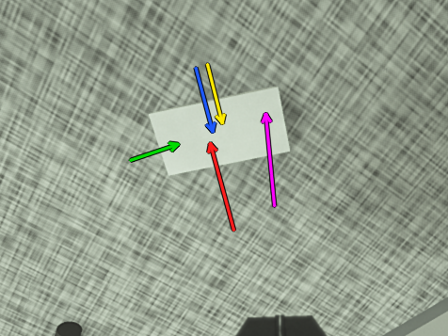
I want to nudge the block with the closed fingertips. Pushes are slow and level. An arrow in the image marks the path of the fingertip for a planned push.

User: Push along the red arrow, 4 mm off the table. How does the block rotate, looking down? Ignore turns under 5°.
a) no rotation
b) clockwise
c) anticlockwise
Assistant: b
